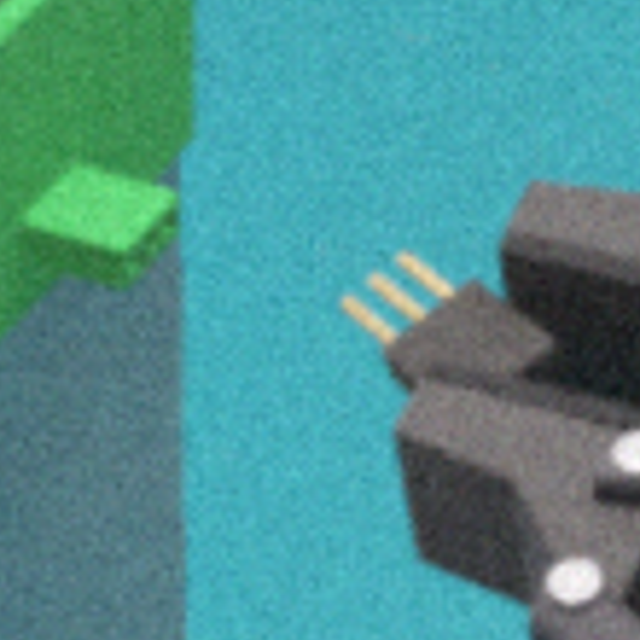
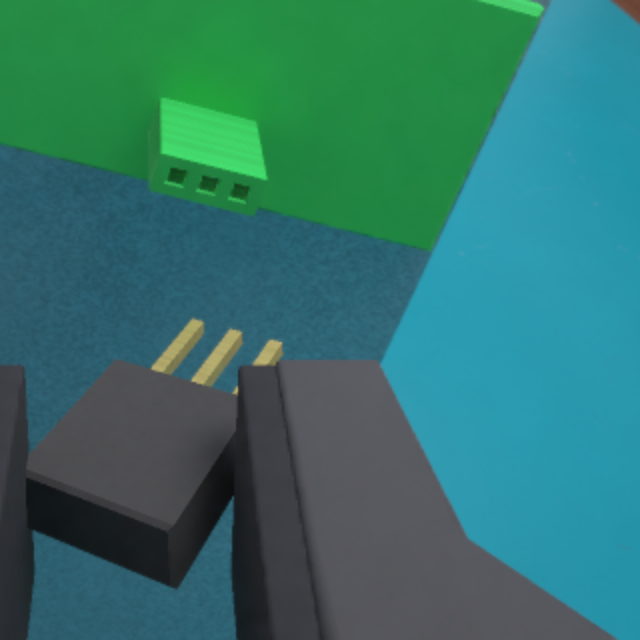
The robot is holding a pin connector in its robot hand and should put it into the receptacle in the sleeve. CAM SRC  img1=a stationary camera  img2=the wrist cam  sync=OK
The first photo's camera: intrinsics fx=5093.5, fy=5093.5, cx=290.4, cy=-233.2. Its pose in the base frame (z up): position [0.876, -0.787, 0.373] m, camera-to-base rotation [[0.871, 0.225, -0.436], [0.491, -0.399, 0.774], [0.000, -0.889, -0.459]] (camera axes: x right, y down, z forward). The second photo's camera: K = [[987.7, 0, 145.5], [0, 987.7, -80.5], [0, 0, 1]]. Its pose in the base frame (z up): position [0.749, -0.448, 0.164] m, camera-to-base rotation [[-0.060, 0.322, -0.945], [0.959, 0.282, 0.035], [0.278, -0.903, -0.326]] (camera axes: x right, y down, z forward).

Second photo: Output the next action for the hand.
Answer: Tilt the pin connector's tail end 28° right and 11° to the far side, pivoting on its leading end. Twist it 22° clockwise, as seen from its tail end. Move the pin connector 0.0012 m left and 0.0016 m to the far side. Then slide it straight in.

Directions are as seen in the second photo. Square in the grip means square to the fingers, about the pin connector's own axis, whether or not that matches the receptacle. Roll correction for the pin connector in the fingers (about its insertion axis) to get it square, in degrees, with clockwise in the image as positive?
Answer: 4°

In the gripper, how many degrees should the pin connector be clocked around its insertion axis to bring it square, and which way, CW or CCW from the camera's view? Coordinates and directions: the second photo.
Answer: 4° CW
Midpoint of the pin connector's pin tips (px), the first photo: (374, 281)
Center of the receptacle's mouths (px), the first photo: (152, 241)
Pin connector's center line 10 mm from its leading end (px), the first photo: (436, 331)
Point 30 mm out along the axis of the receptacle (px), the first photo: (434, 317)
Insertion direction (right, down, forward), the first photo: [-0.90, -0.20, 0.39]
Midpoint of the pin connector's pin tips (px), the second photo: (236, 336)
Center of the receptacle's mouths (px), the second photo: (208, 185)
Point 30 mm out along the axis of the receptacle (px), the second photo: (229, 415)
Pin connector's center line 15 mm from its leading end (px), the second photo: (148, 453)
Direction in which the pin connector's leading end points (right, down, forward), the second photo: [0.48, -0.18, 0.86]
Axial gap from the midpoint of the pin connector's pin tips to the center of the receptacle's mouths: 0.0236 m
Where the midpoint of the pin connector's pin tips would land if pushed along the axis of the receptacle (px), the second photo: (218, 171)
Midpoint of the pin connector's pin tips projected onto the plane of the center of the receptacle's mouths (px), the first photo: (154, 222)

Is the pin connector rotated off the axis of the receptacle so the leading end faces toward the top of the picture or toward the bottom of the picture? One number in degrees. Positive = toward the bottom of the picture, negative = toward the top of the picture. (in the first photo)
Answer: -18
